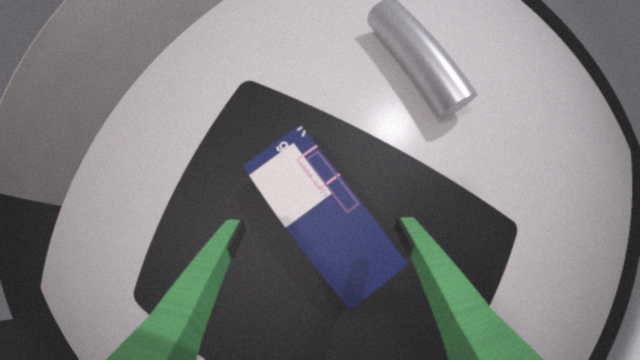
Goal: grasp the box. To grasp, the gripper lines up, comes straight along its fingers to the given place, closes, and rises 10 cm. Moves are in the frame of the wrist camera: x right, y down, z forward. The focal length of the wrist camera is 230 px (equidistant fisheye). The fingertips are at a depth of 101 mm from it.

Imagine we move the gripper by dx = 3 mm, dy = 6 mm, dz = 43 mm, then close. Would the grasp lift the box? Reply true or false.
false
